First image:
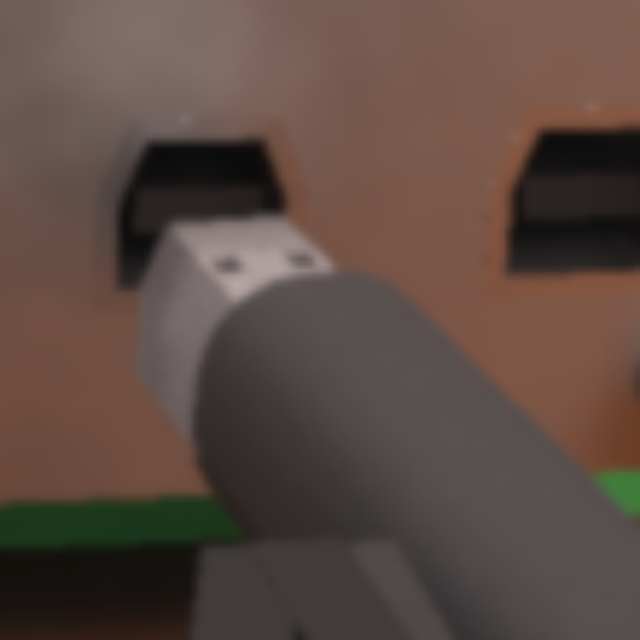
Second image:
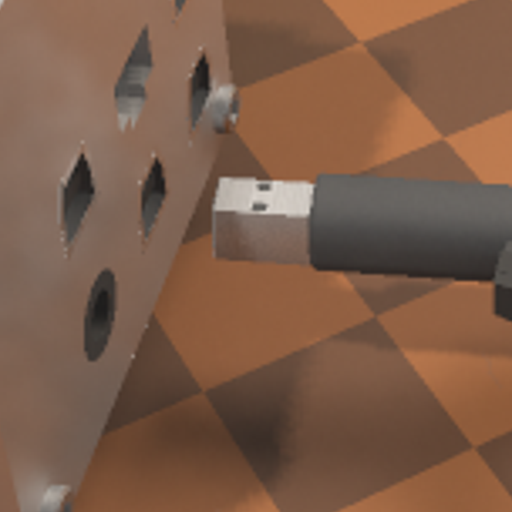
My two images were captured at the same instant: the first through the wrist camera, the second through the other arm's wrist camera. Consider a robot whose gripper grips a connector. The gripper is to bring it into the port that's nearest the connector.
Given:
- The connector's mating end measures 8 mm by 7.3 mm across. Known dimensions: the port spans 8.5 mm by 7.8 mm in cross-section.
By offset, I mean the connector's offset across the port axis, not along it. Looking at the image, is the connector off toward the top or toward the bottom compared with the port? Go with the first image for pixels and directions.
It's off toward the bottom of the image.
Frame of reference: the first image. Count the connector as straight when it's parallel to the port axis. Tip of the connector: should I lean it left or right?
Right.
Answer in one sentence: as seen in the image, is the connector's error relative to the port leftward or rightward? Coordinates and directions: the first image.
Its error is leftward.
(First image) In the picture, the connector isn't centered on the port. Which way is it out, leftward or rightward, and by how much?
Leftward, 1 mm
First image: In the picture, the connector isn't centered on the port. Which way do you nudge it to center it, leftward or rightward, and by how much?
Rightward, 1 mm
